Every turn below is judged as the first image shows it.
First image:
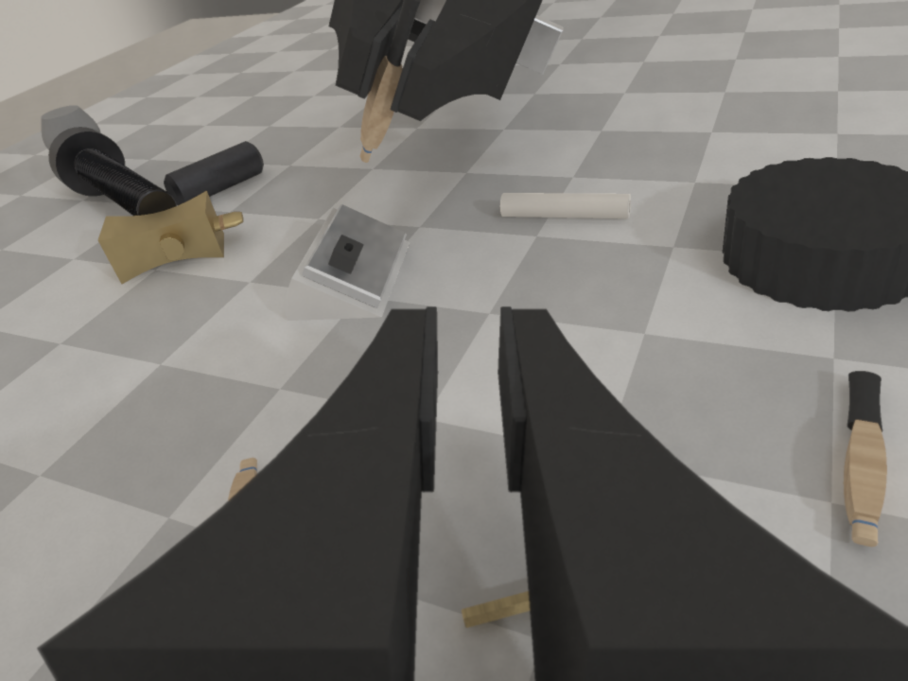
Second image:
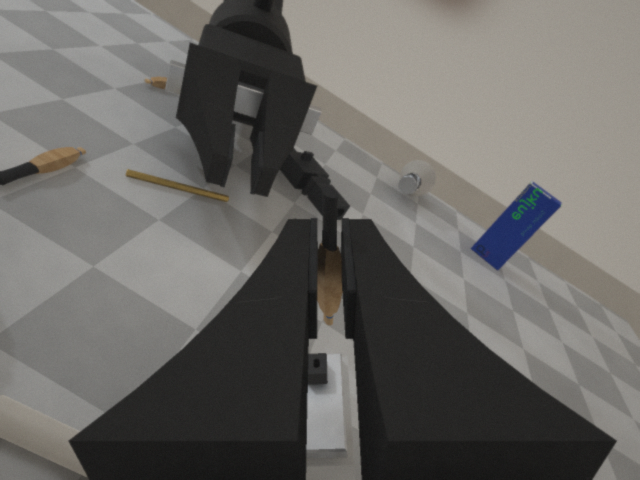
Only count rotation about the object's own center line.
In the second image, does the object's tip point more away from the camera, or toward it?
away
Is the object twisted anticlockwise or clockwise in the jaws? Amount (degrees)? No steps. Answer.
anticlockwise, 27 deg
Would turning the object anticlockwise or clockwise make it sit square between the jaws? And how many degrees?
clockwise, 27 deg
